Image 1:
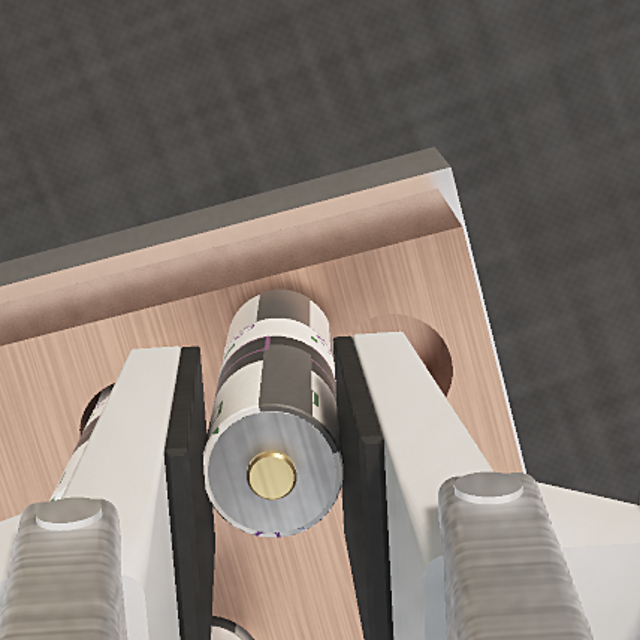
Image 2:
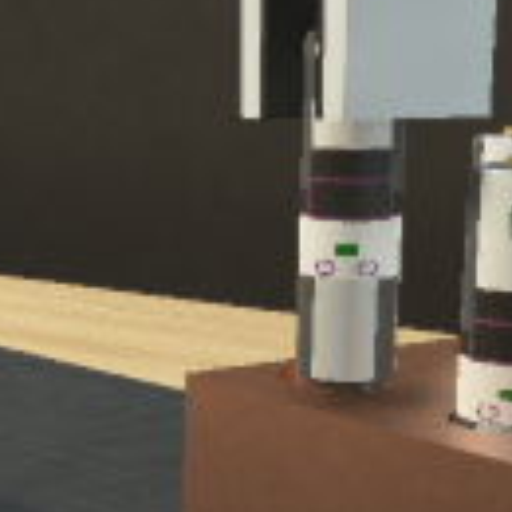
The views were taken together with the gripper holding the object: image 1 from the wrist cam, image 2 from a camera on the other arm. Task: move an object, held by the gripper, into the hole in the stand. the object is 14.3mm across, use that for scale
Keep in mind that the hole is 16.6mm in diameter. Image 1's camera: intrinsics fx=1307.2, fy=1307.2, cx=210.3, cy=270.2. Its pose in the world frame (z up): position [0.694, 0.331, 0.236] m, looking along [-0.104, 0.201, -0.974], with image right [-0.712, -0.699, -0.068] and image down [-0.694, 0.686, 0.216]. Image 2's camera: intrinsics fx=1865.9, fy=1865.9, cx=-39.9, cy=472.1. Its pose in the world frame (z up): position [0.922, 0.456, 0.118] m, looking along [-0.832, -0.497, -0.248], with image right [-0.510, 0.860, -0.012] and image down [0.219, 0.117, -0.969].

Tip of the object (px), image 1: (280, 339)
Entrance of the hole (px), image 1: (392, 371)
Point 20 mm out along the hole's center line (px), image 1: (403, 418)
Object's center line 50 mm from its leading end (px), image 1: (271, 472)
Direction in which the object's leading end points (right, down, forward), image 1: [0.07, -0.22, 0.97]
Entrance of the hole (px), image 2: (330, 375)
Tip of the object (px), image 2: (344, 379)
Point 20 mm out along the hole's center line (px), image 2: (335, 247)
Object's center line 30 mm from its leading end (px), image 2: (352, 173)
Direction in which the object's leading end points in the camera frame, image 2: [0.01, 0.97, 0.25]
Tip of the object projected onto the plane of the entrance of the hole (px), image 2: (343, 397)
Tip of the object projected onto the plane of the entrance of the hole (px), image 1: (280, 333)
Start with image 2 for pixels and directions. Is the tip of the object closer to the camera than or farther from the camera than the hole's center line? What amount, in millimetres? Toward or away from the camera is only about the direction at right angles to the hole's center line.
Closer, 16.4 mm
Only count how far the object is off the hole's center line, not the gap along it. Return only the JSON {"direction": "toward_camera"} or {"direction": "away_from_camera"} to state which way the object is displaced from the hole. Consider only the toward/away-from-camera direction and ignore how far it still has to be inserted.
{"direction": "toward_camera"}
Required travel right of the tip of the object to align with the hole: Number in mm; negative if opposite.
-2.0
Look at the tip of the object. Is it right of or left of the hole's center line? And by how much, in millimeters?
Right, 2.0 mm
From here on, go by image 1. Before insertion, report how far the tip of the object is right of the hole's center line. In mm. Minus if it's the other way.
-15.1
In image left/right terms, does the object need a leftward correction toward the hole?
No
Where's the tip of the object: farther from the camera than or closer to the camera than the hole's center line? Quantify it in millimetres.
Closer, 6.8 mm
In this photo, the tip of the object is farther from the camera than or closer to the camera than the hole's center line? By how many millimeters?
Closer, 6.8 mm
